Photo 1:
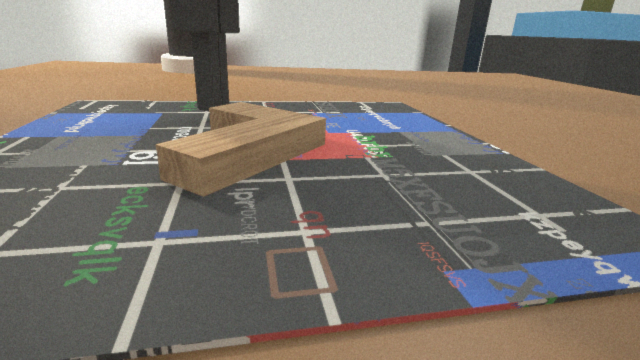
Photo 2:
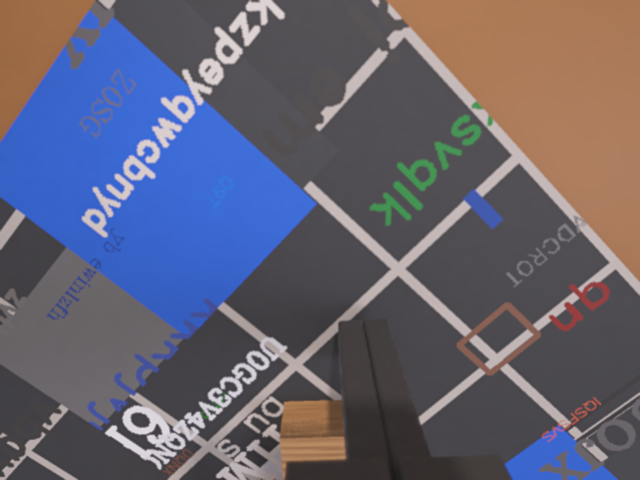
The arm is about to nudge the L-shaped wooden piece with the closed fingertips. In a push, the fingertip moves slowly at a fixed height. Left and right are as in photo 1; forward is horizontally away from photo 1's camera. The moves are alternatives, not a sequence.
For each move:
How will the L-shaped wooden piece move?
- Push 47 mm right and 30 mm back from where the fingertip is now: It slides, and turns clockwise by about 20° (seen from above).
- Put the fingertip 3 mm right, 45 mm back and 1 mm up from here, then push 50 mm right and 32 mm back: It slides along with almost no turn.
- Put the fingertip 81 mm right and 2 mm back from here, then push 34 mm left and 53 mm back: It slides along with almost no turn.
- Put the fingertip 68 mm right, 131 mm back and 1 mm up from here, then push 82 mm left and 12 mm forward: It slides, and turns clockwise by about 35° (seen from above).
